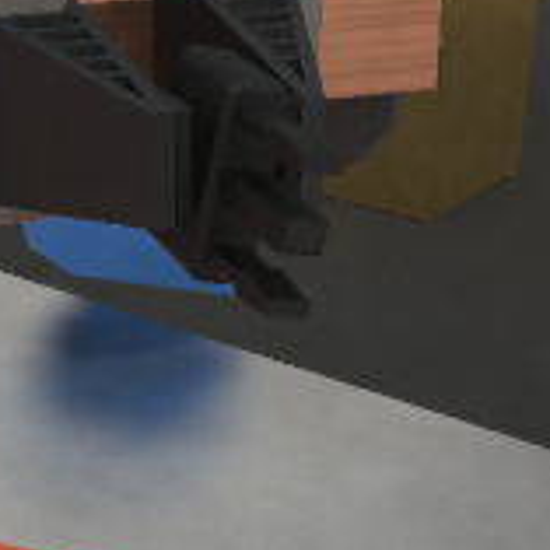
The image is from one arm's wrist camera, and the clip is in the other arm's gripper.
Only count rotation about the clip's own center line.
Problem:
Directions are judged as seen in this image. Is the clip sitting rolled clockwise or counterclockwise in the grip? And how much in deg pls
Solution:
Clockwise, 12.6 degrees

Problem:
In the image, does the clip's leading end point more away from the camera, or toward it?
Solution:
Toward

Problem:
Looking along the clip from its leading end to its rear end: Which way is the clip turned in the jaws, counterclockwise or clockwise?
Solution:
Clockwise

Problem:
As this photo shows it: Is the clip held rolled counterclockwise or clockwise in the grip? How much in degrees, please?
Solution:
Clockwise, 12.6 degrees
